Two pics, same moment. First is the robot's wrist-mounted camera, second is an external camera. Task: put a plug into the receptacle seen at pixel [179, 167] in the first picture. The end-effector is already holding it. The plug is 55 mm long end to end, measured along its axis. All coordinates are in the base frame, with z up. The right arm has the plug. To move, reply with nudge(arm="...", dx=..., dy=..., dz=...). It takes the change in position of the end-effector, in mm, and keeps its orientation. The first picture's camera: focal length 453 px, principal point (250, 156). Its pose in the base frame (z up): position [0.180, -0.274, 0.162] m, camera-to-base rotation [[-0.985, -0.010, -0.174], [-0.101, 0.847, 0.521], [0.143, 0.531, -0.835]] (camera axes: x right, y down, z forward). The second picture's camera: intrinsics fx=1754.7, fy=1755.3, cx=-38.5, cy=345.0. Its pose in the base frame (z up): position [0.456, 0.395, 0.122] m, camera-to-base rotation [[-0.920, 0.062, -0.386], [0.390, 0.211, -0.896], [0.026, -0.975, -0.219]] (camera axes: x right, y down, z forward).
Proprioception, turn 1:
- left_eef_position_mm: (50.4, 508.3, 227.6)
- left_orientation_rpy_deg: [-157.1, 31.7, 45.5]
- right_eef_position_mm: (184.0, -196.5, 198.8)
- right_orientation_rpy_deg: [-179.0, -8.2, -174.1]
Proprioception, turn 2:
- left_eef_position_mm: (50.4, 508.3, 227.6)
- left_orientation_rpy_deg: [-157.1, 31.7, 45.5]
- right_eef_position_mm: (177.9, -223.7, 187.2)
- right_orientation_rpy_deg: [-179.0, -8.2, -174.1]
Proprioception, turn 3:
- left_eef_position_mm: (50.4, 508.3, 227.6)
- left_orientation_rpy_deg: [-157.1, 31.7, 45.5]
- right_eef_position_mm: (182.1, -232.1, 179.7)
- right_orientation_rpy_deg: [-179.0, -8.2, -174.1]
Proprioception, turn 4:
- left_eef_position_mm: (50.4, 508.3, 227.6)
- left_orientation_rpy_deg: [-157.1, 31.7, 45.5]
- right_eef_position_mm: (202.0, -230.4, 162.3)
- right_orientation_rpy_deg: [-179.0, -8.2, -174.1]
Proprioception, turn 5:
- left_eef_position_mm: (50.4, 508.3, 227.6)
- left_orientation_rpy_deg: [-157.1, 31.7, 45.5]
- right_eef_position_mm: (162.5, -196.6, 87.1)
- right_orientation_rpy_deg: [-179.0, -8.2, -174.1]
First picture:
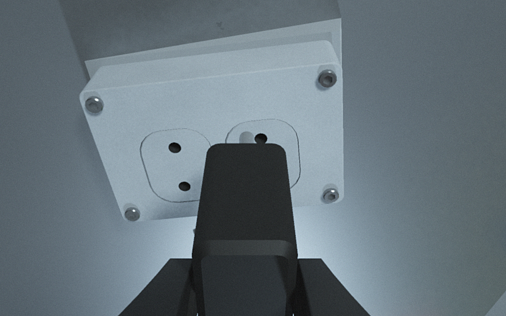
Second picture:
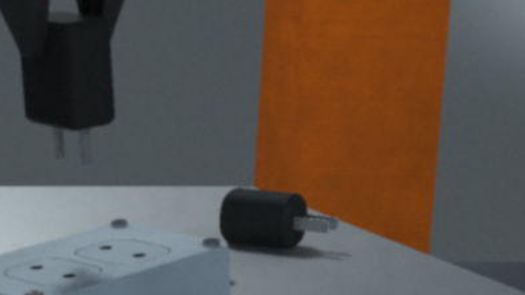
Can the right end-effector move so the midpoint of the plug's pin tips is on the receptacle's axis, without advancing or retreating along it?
nudge(arm="right", dx=24.2, dy=27.2, dz=-4.3)
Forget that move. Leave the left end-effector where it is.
nudge(arm="left", dx=0.0, dy=0.0, dz=0.0)
